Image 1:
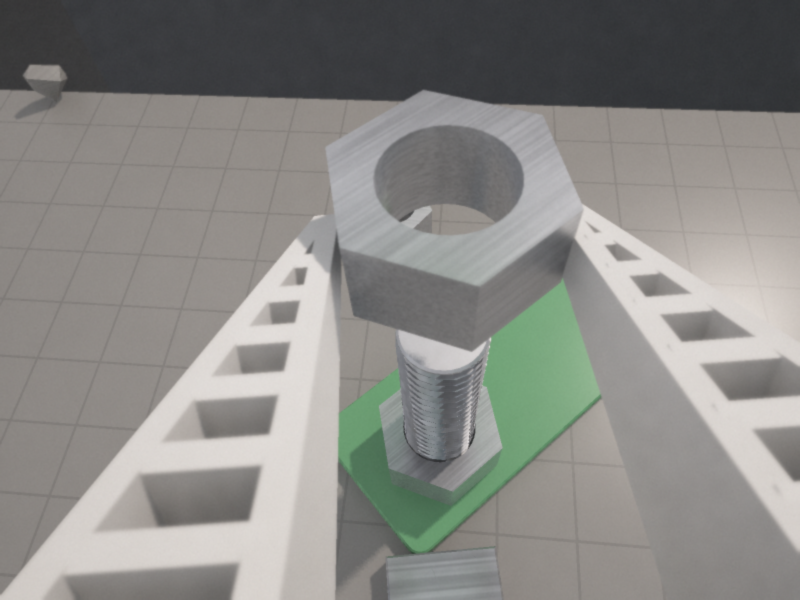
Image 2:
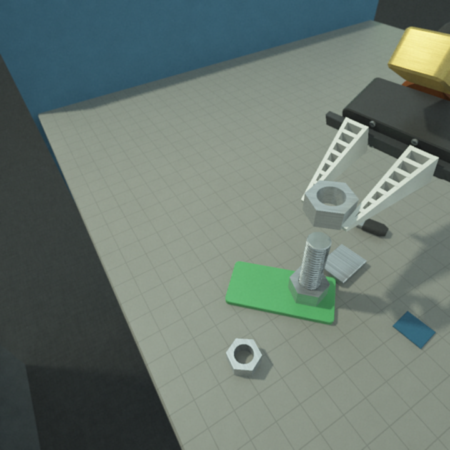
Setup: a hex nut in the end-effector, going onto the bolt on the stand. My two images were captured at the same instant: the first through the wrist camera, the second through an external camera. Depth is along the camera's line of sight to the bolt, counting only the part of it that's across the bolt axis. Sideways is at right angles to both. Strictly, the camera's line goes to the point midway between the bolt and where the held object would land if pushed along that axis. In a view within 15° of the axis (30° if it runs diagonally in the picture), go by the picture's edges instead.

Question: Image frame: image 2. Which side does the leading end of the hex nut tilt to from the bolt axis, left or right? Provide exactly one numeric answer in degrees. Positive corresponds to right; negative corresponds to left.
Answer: 1.0
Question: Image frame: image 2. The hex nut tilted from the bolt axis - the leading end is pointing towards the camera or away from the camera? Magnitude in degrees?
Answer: Away, 1.5°
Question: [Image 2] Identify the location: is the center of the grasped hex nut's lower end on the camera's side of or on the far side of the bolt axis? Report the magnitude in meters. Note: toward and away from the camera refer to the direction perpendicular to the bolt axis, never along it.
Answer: Far side, 0.002 m
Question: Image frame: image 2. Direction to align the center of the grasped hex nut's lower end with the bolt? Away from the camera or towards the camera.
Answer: Towards
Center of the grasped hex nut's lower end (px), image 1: (445, 252)
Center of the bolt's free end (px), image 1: (442, 329)
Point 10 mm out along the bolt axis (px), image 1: (443, 304)
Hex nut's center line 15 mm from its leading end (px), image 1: (447, 186)
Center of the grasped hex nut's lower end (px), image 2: (327, 212)
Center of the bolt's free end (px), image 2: (319, 240)
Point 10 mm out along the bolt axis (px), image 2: (321, 231)
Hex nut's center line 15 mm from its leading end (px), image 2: (330, 198)
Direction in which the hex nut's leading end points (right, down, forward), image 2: [0.07, 0.67, 0.74]
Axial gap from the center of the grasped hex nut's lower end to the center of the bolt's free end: 0.030 m
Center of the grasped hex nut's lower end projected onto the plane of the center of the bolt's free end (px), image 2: (321, 239)
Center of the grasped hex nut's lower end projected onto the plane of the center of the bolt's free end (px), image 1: (442, 338)
